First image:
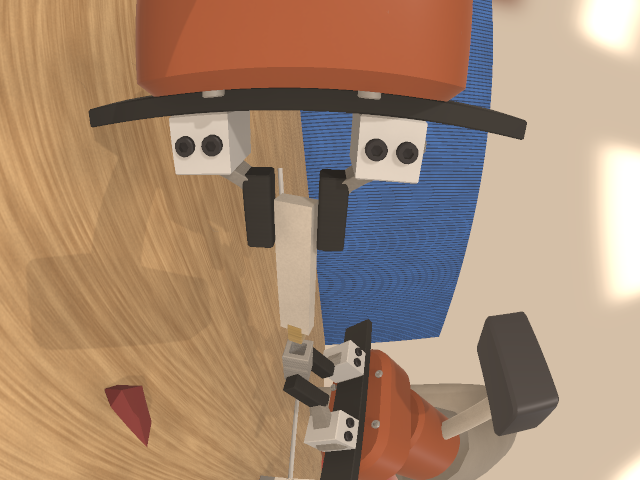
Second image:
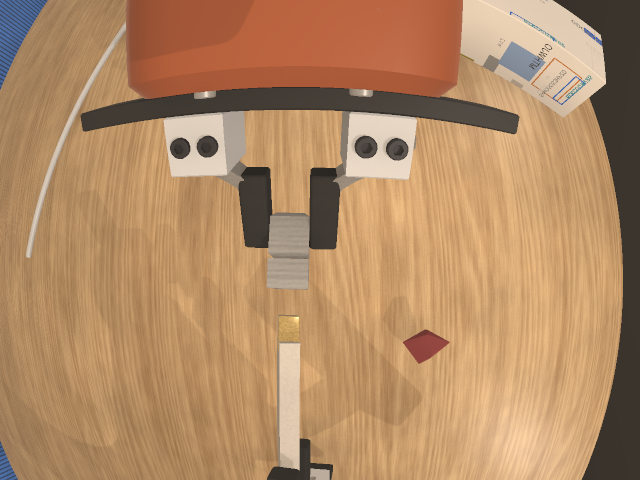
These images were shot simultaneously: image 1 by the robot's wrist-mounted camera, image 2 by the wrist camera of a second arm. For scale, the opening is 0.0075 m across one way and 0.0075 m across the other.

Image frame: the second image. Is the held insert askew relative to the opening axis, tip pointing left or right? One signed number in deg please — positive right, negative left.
0
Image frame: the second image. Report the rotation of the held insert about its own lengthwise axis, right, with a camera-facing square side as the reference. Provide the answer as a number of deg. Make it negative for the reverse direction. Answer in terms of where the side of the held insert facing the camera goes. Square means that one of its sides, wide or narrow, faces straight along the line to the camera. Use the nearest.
5
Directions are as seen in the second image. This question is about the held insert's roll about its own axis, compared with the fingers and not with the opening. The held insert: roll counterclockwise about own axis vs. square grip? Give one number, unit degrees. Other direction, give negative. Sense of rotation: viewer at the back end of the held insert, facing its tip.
-19
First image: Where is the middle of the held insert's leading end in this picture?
(297, 337)
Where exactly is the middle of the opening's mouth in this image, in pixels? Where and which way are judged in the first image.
(298, 348)
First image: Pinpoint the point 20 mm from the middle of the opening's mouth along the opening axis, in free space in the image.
(297, 320)
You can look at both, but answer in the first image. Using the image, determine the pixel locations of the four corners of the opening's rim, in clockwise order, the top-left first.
(292, 340), (307, 343), (304, 355), (288, 352)
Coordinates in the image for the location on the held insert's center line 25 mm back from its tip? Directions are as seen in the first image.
(296, 298)
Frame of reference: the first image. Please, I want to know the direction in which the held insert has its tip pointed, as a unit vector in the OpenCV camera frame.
[-0.04, 0.86, 0.51]
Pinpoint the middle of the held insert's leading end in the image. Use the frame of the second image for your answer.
(288, 315)
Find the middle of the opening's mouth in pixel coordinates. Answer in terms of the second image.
(288, 288)
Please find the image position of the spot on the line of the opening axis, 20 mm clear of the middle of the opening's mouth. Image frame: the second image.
(287, 350)
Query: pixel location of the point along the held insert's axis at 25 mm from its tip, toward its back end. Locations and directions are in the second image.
(287, 389)
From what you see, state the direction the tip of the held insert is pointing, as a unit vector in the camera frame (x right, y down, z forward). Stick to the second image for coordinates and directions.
[0.02, -0.98, 0.21]
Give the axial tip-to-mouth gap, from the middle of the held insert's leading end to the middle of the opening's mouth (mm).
8.6
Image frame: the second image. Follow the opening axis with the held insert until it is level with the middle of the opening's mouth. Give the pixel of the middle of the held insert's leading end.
(289, 288)
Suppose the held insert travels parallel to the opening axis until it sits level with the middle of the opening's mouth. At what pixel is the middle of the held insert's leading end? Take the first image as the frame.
(297, 348)
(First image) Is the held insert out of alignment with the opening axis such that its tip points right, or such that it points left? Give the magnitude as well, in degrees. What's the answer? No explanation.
0°
